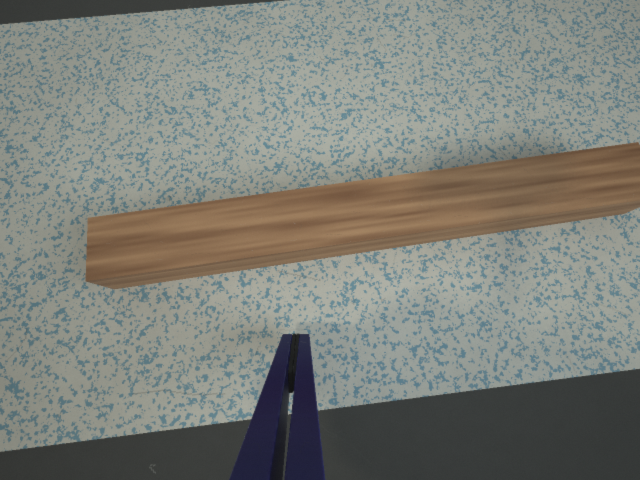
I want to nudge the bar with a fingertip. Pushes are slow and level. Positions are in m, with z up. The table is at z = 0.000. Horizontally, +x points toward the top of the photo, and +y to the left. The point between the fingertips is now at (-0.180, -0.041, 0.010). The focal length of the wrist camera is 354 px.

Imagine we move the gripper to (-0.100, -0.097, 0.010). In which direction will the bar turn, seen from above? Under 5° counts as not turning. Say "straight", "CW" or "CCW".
straight

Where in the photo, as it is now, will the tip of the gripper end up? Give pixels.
(402, 187)

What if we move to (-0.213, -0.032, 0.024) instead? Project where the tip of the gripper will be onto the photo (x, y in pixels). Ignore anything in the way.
(269, 425)

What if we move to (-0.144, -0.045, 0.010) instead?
(305, 268)

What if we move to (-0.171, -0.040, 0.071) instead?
(283, 308)
